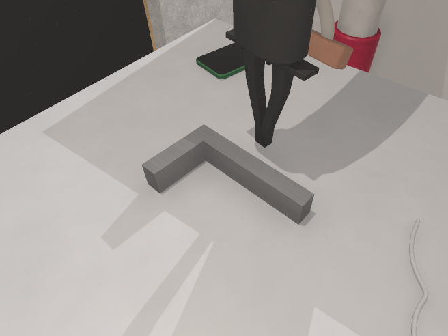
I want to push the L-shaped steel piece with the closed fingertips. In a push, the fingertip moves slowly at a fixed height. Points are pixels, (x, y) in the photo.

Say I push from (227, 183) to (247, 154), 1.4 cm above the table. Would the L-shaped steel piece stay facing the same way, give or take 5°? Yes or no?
No
